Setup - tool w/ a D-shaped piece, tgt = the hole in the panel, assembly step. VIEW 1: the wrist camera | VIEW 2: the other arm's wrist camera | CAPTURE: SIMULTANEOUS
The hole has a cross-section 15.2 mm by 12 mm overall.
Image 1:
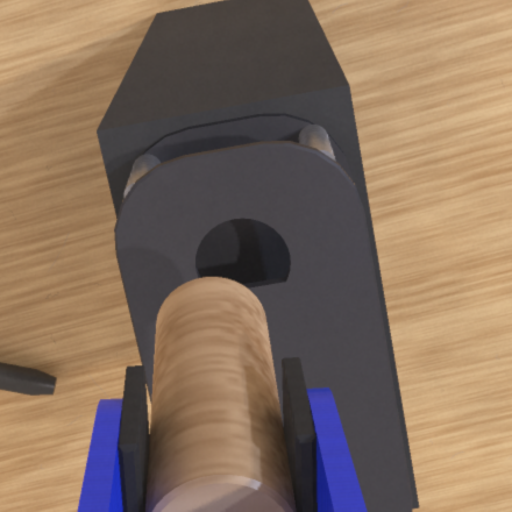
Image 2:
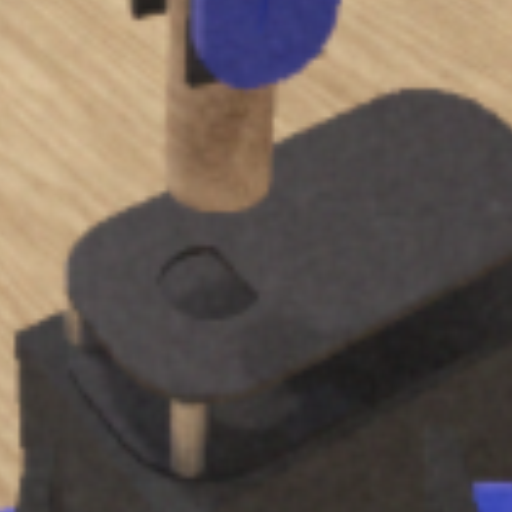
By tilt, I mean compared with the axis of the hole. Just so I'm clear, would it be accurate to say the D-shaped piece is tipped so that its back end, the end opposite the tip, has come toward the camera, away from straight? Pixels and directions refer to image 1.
No
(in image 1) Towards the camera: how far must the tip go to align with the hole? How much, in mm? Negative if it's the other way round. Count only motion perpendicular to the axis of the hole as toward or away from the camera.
-1.5
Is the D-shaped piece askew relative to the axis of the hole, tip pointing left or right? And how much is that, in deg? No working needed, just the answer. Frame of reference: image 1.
3° left
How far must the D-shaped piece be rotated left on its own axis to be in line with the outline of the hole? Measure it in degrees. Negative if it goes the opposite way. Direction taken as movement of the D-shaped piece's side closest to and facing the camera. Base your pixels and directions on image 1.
-5
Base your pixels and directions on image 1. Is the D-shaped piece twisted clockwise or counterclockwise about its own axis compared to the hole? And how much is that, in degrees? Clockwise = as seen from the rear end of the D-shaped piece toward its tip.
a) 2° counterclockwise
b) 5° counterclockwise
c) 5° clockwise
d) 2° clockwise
b
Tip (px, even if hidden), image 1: (211, 324)
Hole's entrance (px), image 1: (242, 263)
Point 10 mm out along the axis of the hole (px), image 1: (243, 291)
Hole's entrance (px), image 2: (210, 281)
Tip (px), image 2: (216, 180)
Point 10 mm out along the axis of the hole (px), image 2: (212, 230)
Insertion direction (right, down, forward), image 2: [-0.03, 0.83, 0.56]
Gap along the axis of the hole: 23.6 mm
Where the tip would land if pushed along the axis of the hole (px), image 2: (212, 305)
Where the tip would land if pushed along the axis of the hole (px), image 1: (215, 253)
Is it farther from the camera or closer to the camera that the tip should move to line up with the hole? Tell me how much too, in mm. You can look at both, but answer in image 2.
4.6 mm farther
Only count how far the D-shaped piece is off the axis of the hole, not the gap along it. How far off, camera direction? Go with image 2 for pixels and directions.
4.6 mm too close to the camera.
